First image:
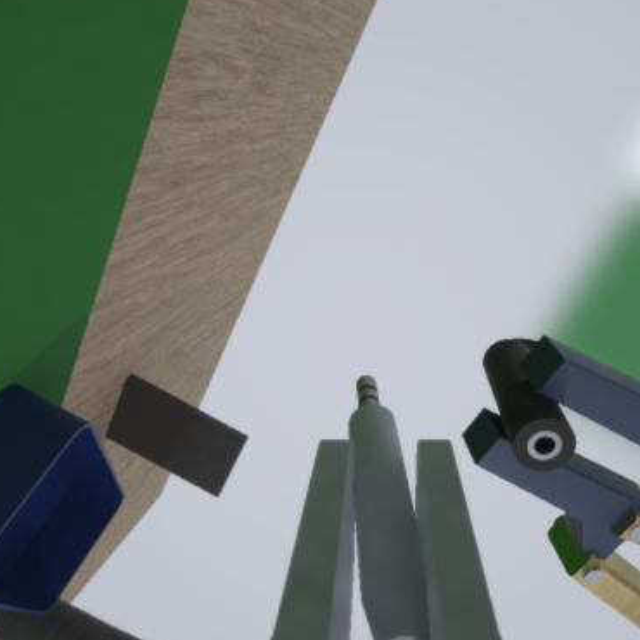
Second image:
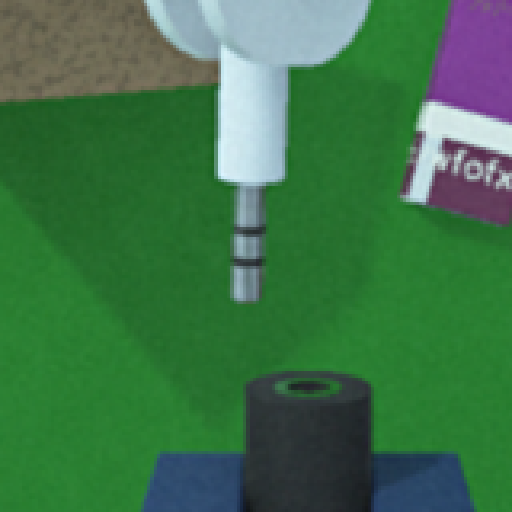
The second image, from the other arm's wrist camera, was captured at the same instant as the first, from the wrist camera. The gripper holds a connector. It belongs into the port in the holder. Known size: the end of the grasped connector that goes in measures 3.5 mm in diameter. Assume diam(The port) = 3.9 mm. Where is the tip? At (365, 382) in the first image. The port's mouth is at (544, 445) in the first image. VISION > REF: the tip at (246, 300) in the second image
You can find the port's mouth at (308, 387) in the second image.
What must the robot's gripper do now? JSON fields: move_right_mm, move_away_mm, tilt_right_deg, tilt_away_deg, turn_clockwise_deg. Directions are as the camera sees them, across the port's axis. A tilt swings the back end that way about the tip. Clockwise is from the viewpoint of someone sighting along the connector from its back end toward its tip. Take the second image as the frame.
{"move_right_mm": 6.0, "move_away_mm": -34.1, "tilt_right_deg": -2, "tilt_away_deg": 5, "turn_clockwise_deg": 0}
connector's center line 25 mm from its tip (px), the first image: (377, 467)
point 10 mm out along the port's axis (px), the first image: (559, 478)
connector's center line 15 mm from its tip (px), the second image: (251, 166)
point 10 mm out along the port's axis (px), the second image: (308, 275)
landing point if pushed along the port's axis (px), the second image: (246, 302)
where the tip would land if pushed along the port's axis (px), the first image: (366, 382)

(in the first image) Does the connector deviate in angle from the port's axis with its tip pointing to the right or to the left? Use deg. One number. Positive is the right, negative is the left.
-4.9

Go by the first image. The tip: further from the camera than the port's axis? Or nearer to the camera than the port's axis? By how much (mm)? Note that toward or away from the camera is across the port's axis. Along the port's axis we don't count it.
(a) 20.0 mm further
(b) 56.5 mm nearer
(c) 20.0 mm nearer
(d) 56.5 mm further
c

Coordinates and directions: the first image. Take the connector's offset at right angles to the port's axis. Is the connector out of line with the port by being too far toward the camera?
Yes
